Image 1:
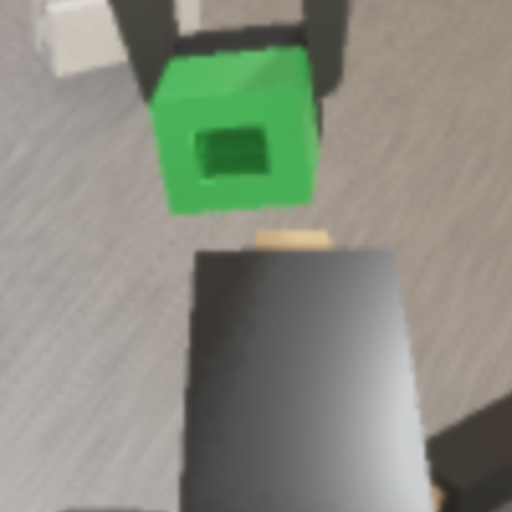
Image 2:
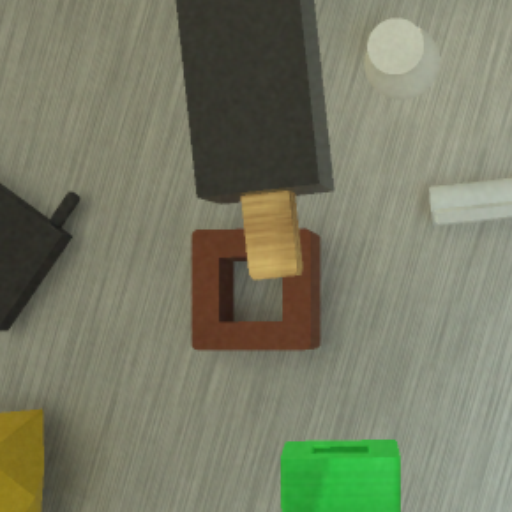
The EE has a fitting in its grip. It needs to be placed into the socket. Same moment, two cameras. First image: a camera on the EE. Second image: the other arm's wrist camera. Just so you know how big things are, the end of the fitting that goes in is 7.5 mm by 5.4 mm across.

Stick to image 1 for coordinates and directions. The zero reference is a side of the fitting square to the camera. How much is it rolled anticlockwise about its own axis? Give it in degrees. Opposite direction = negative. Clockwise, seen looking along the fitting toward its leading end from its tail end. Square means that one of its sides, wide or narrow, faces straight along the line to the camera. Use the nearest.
-2
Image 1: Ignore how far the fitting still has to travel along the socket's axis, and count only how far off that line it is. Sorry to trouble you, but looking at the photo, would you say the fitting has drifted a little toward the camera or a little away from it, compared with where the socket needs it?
toward
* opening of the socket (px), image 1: (231, 153)
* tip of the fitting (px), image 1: (291, 249)
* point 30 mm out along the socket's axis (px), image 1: (199, 276)
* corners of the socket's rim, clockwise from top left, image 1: (193, 133), (263, 126), (270, 173), (201, 179)
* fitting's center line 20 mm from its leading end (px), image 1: (295, 360)
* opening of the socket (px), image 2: (340, 448)
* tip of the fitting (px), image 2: (277, 277)
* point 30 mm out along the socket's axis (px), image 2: (337, 256)
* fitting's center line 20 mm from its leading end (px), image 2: (263, 148)
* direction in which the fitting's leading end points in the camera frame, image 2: [0.10, 0.99, 0.01]
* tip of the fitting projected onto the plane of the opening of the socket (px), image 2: (279, 450)
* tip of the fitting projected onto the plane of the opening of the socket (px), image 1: (308, 142)
